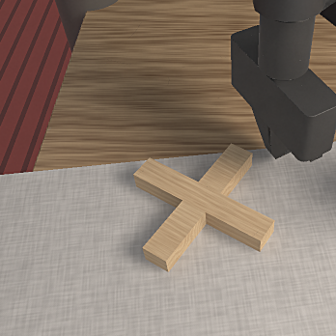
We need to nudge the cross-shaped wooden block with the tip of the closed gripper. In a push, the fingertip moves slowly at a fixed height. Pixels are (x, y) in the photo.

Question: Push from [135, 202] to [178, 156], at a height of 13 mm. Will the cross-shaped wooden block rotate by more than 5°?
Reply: Yes
